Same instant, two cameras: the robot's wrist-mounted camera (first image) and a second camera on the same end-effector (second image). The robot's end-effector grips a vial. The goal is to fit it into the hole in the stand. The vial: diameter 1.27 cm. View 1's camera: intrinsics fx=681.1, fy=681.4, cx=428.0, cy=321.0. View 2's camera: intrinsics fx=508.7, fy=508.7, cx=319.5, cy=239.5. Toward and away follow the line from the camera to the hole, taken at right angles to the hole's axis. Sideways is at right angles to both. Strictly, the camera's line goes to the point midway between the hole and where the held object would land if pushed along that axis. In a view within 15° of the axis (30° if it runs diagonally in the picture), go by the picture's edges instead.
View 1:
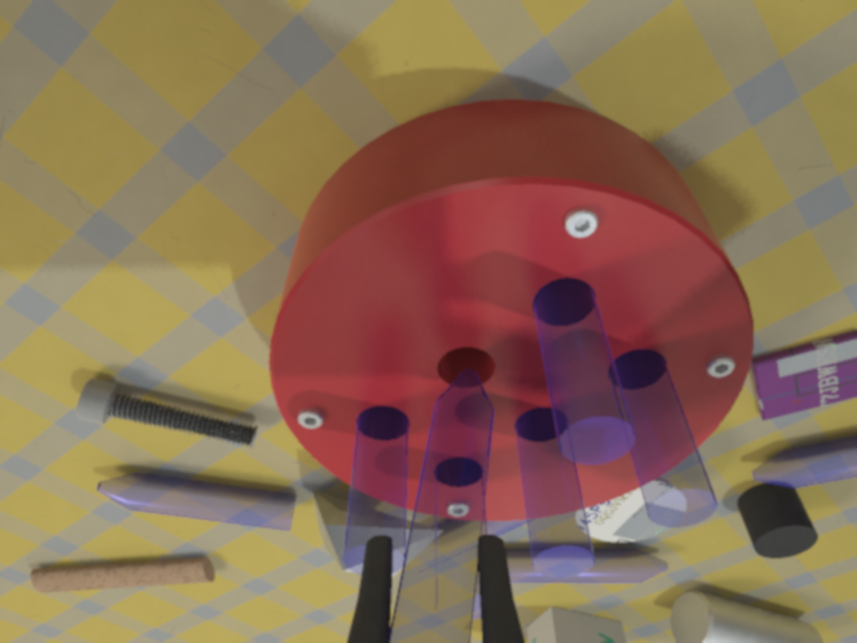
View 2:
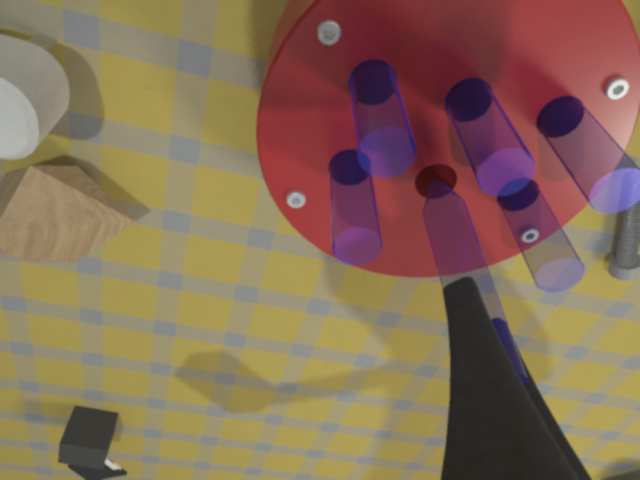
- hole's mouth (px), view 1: (466, 368)
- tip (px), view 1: (469, 374)
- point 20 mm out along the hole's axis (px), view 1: (470, 437)
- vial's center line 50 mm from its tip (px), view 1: (439, 576)
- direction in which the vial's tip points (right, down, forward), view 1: [0.15, -0.62, 0.77]
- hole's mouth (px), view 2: (435, 181)
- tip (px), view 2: (435, 183)
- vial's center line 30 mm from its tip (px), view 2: (459, 259)
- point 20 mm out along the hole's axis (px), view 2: (448, 221)
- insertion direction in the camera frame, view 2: [0.00, -0.65, 0.76]
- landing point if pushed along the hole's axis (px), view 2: (434, 180)
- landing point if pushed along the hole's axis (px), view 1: (469, 368)

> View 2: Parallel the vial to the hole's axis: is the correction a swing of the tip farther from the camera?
yes

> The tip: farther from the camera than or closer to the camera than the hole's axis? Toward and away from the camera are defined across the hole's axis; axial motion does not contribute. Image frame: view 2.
closer

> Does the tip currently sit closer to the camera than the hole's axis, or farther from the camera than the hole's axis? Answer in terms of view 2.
closer
